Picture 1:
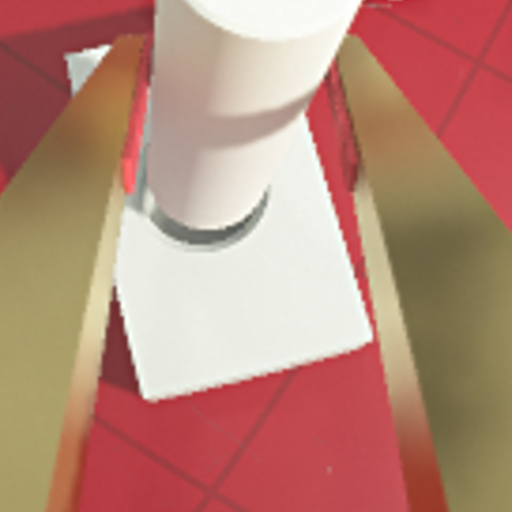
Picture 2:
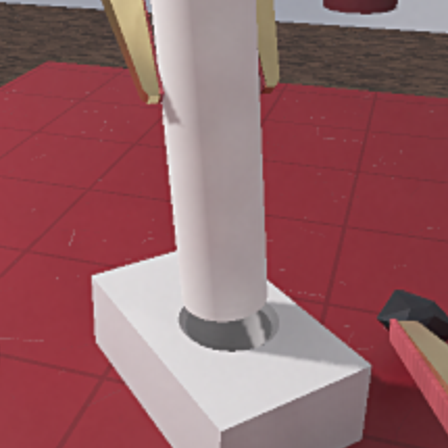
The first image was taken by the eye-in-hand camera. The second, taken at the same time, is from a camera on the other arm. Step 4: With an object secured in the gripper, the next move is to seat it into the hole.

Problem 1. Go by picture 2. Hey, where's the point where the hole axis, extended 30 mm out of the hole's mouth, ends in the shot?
[231, 224]
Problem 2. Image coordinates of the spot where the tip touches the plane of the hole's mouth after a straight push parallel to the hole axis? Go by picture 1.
[207, 182]
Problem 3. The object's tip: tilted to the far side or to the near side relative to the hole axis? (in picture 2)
far side
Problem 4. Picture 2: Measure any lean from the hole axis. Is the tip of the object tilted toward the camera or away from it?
away
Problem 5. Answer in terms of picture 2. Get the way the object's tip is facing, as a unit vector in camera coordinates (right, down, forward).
[0.08, 0.90, 0.44]
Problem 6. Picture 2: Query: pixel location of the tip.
[224, 294]
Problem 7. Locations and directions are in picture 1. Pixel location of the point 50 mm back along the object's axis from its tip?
[230, 85]
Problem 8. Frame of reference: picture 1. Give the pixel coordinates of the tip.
[206, 171]
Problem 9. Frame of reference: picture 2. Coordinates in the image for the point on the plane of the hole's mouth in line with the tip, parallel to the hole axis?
[223, 321]
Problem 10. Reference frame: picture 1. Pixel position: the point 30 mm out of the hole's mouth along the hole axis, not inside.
[195, 144]
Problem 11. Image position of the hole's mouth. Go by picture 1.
[199, 185]
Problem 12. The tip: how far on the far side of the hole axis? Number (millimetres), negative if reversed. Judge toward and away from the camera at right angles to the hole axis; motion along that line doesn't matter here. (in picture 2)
-1.1
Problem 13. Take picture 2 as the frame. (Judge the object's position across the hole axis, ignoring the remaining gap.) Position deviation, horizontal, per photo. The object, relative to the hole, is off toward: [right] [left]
Left
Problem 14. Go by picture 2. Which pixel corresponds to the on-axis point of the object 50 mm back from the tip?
[212, 125]
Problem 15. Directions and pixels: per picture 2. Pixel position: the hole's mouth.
[228, 319]
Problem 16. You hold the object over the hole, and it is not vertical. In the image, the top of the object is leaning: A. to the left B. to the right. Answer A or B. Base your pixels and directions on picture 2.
A
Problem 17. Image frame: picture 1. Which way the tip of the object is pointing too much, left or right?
It points too much to the left.
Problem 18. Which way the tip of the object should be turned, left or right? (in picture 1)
It should be turned to the right.
